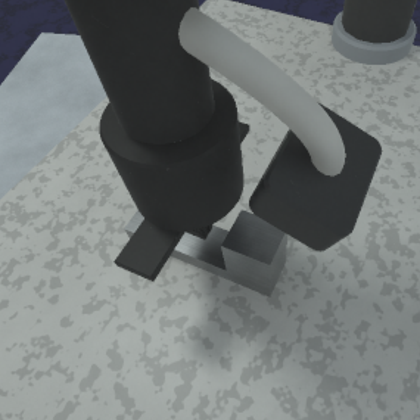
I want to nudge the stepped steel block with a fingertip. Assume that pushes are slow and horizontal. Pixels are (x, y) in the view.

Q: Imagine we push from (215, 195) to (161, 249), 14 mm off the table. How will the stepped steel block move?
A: It slides, and turns counterclockwise by about 35° (seen from above).
